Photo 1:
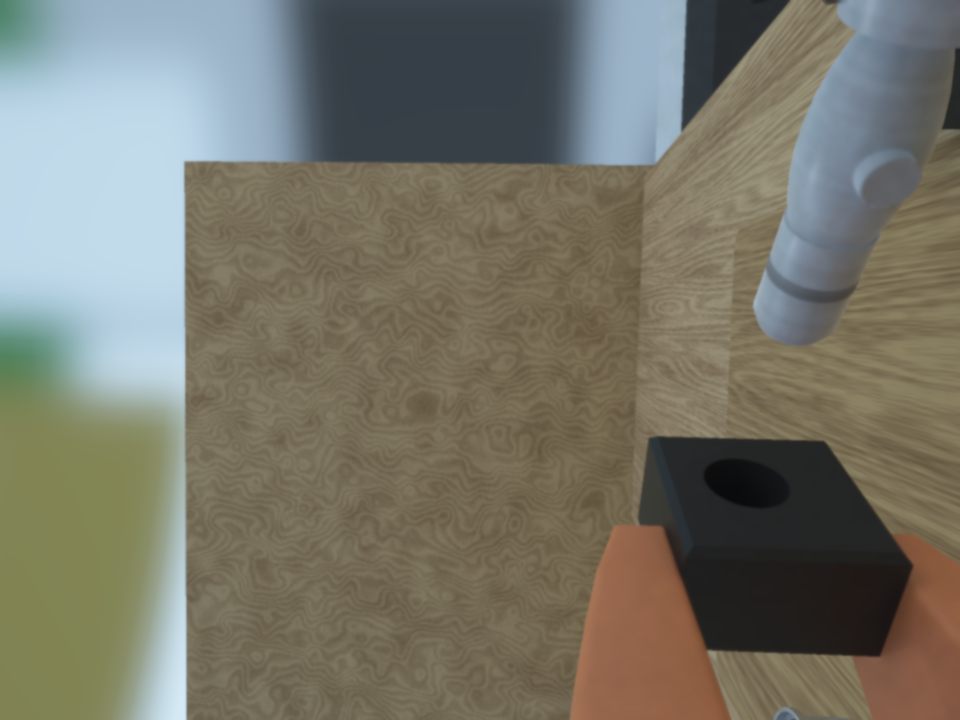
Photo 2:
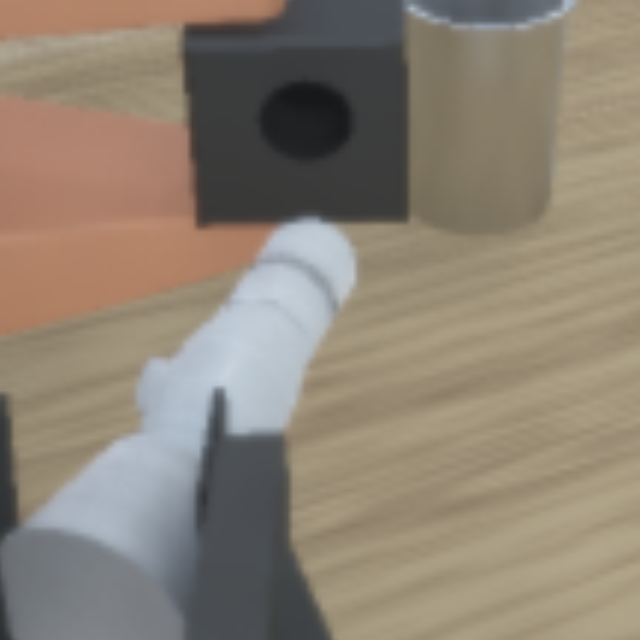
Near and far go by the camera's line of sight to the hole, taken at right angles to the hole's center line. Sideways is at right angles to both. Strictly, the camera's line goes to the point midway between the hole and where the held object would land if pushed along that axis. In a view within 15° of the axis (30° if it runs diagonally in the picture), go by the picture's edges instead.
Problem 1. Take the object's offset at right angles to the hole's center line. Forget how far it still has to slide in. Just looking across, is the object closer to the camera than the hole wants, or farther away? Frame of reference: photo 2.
farther away

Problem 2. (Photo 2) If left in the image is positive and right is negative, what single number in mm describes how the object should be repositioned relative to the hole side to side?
+1.7 mm

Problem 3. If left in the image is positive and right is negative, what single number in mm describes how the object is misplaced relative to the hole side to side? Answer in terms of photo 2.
-1.7 mm

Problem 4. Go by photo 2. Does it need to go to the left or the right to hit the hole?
left

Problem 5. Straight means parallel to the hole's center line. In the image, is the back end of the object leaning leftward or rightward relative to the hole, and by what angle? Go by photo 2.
Leftward, 19.8°

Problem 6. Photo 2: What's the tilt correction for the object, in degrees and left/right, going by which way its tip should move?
19.8° left

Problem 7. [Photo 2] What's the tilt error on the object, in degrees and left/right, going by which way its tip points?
19.8° right
